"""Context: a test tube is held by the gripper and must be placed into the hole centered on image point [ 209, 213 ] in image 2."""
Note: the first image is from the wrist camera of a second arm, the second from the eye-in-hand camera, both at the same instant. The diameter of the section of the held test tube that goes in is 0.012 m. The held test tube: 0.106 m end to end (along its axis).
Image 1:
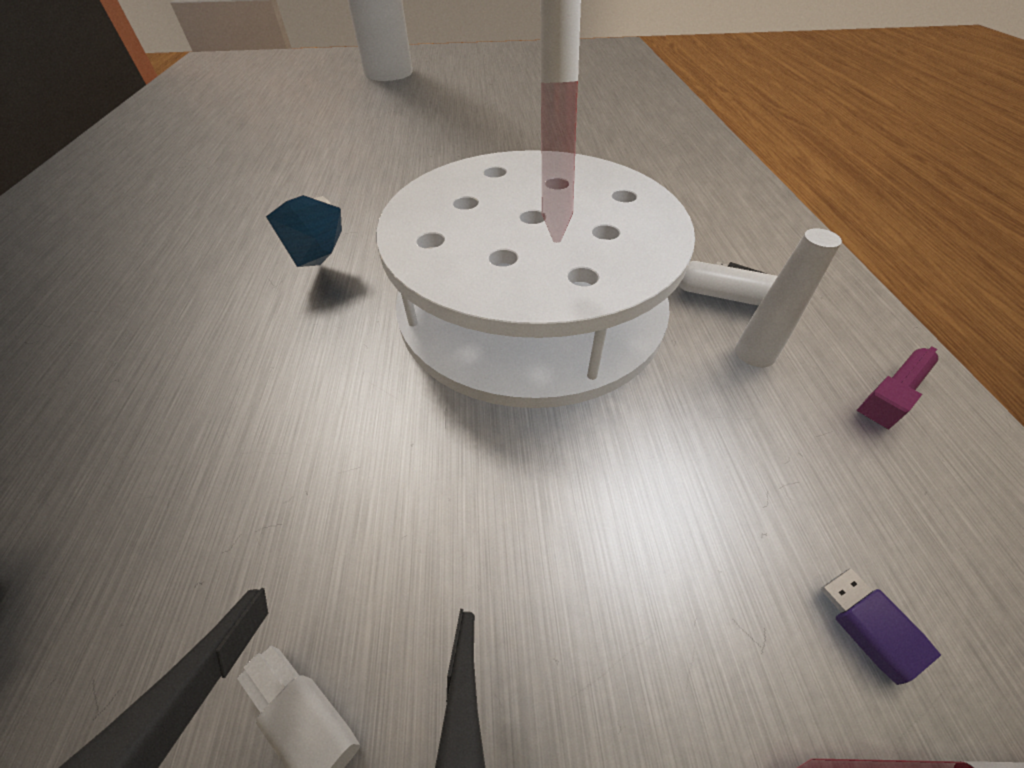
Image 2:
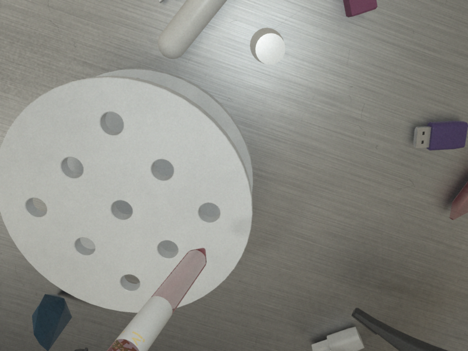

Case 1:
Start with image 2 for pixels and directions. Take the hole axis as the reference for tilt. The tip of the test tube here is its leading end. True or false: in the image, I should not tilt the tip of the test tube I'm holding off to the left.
False
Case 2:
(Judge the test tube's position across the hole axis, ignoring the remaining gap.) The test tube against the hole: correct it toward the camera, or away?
toward the camera
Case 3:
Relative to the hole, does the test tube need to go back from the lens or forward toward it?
Forward toward the lens, 13.3 mm.
